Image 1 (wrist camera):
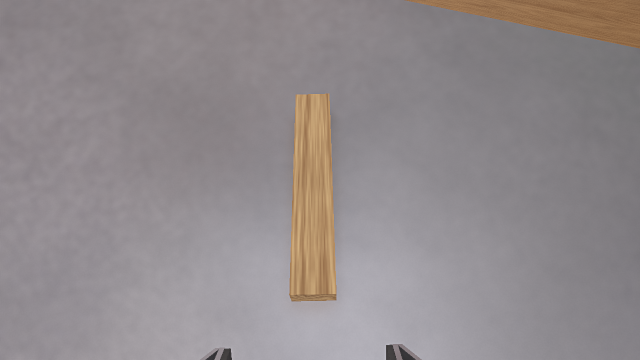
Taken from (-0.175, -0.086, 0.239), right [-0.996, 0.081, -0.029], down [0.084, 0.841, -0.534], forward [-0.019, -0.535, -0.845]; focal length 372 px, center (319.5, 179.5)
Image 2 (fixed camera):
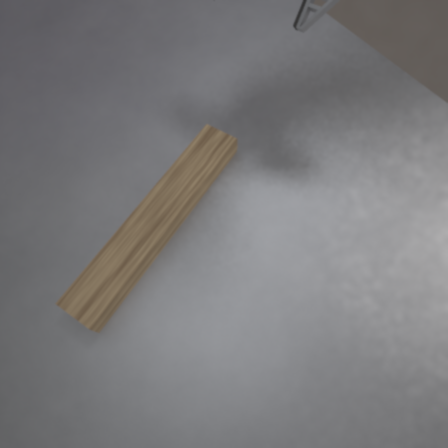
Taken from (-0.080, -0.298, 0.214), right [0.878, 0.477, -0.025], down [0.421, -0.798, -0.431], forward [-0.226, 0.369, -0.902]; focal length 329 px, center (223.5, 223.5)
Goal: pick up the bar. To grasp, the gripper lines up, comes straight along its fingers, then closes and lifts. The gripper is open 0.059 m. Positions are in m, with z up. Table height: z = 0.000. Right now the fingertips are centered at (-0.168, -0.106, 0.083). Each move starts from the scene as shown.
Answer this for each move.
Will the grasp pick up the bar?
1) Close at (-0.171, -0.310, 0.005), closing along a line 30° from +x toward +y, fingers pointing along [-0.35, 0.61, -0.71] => No
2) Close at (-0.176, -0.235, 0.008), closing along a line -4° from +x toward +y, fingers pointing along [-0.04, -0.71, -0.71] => Yes
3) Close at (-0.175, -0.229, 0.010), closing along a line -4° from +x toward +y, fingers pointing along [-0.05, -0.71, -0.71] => Yes
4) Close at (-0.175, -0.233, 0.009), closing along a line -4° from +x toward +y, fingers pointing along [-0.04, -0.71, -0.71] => Yes
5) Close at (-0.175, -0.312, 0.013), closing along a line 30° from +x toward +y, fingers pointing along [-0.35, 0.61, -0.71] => No
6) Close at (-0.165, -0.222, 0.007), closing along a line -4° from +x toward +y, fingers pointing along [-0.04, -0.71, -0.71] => Yes
